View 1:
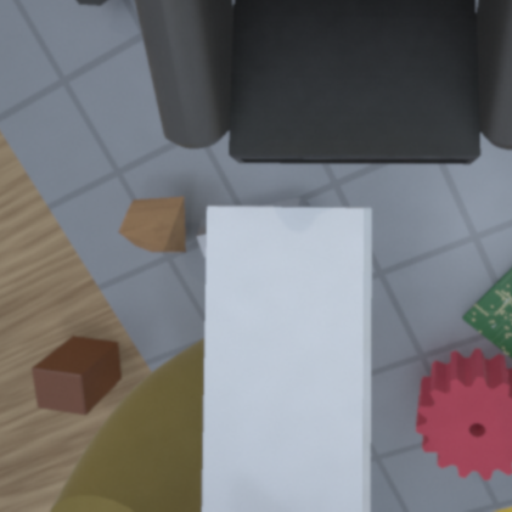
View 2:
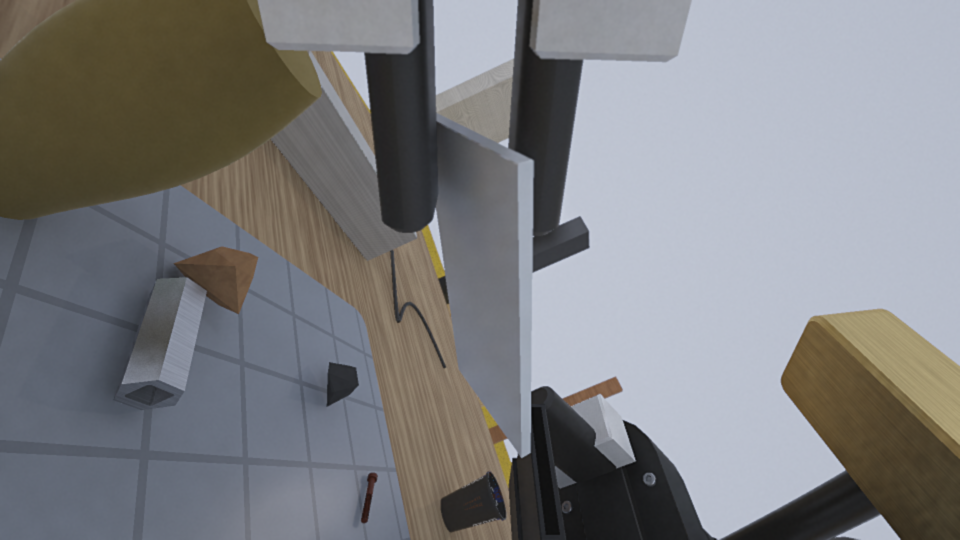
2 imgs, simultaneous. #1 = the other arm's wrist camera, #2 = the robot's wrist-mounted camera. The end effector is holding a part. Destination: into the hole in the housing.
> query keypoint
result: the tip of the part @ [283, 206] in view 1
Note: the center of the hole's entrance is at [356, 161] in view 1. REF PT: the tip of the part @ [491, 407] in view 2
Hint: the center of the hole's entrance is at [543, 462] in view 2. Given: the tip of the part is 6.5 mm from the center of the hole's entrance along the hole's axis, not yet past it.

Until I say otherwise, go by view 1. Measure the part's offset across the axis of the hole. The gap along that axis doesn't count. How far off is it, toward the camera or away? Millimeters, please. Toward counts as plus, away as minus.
-16.6 mm
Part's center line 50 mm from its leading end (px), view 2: [480, 282]

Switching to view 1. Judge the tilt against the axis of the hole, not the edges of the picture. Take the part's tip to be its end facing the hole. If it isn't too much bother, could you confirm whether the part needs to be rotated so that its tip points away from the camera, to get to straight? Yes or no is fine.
Yes

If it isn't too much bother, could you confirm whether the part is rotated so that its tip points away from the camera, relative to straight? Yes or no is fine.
No

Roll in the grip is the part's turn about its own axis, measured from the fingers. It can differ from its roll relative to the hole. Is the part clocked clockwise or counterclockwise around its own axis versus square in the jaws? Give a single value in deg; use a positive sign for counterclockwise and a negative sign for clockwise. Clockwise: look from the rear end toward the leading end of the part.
29.6
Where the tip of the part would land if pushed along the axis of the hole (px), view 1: [284, 174]

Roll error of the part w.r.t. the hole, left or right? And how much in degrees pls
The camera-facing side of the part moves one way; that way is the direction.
Left, 29.6°
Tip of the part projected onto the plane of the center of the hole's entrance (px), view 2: [490, 419]

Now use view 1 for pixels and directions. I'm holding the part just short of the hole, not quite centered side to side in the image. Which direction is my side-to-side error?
Leftward.

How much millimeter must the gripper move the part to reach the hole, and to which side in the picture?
13.3 mm to the right
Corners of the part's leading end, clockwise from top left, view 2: [458, 369], [466, 366], [530, 453], [521, 458]
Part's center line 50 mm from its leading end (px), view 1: [280, 460]

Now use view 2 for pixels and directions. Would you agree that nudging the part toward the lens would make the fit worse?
No

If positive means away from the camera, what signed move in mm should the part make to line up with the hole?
-11.1 mm
